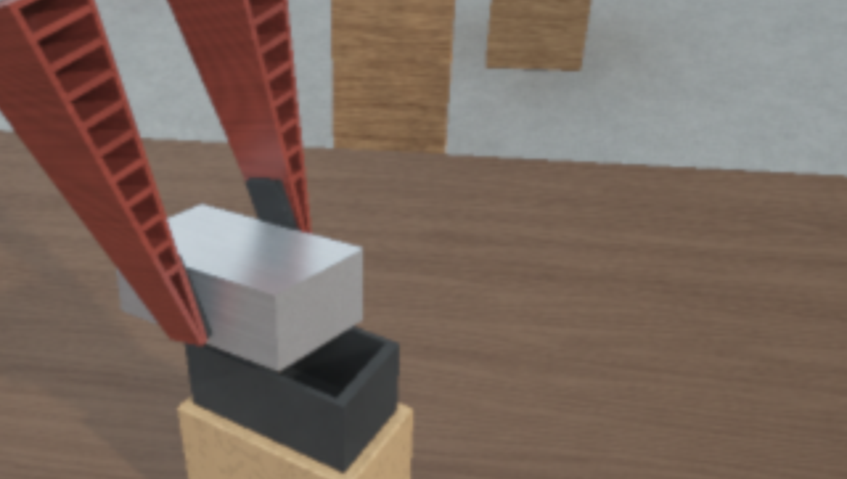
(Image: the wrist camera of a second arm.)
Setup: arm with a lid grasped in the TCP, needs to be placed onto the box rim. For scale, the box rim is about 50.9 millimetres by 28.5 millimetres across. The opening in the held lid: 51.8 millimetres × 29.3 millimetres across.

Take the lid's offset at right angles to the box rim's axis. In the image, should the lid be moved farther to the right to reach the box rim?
Yes

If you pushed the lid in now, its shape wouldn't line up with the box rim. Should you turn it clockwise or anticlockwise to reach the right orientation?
Turn it anticlockwise.

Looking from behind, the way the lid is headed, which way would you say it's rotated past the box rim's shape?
Clockwise.

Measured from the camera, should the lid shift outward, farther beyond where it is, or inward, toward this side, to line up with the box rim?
Inward

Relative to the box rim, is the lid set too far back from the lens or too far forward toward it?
Too far back from the lens, 3.0 mm.

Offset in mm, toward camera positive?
-3.0 mm

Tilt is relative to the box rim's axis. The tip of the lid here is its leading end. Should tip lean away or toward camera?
away
